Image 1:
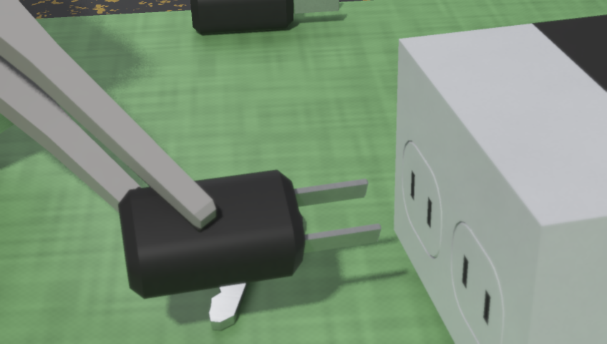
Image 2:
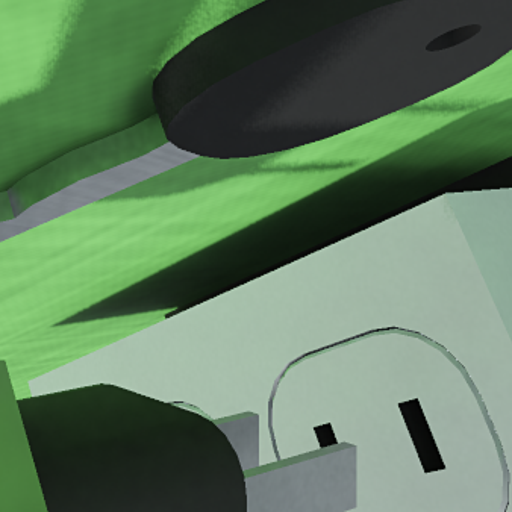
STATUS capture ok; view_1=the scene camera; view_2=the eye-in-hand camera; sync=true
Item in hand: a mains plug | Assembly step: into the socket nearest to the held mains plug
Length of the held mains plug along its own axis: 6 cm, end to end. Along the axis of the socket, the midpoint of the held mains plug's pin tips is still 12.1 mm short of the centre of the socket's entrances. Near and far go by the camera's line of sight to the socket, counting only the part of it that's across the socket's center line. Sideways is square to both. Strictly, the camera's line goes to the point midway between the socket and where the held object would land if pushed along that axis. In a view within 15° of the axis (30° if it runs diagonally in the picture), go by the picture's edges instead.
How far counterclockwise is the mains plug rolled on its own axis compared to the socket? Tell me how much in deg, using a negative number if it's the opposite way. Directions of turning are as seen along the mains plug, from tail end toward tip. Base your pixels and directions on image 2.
-26

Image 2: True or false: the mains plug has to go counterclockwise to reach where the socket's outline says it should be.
True.

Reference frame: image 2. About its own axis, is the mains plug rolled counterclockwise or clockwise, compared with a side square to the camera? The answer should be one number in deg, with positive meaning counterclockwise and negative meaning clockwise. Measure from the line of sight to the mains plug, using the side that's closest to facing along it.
-28
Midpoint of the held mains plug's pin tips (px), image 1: (372, 209)
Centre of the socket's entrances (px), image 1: (420, 198)
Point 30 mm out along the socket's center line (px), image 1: (300, 216)
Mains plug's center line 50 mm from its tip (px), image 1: (165, 240)
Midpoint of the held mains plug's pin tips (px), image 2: (302, 456)
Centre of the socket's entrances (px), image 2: (375, 446)
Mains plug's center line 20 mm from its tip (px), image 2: (167, 495)
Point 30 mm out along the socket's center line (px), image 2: (186, 503)
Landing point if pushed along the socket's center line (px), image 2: (371, 436)
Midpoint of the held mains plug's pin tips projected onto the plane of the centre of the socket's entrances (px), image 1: (420, 203)
